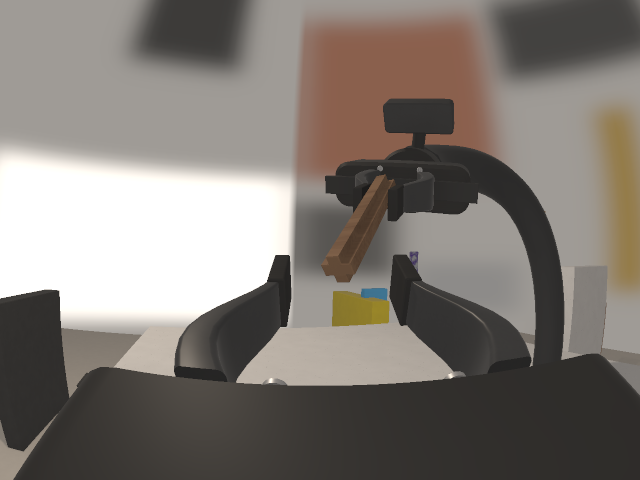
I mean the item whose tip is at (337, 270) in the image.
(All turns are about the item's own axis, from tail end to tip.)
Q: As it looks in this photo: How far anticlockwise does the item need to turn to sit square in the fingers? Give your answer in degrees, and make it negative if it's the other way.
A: -14
